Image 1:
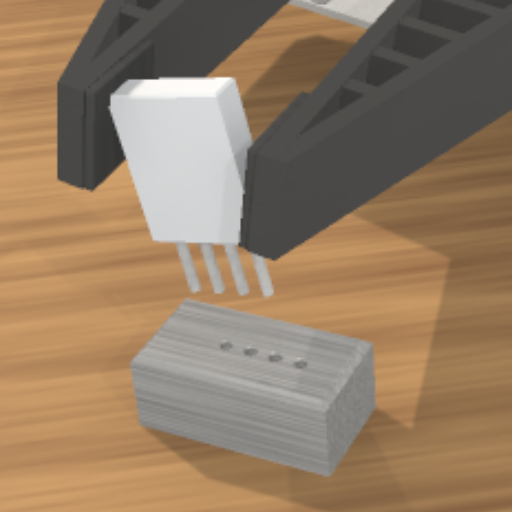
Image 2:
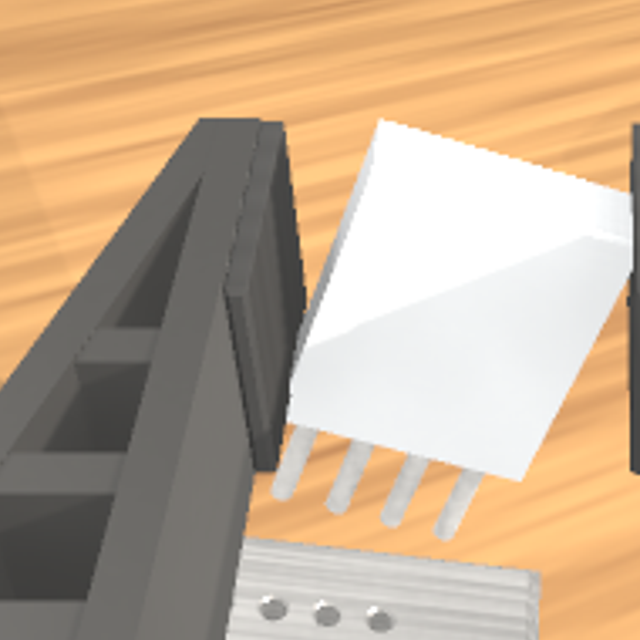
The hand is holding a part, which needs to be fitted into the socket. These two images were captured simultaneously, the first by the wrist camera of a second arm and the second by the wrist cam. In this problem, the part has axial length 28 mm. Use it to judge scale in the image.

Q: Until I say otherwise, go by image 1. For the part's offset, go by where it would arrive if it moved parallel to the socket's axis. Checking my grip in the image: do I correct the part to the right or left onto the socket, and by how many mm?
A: Right, 3.1 mm

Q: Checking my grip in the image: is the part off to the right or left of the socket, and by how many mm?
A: Left, 3.1 mm

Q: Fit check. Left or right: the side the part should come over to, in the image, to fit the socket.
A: Right

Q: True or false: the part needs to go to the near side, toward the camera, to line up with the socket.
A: True

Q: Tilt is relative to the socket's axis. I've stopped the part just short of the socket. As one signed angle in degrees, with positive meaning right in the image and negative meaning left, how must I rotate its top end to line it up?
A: 9°

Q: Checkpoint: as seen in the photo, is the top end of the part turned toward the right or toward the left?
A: left

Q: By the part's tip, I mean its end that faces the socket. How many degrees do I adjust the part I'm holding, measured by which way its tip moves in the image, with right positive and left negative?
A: -9°

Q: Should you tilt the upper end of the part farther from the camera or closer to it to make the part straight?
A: closer
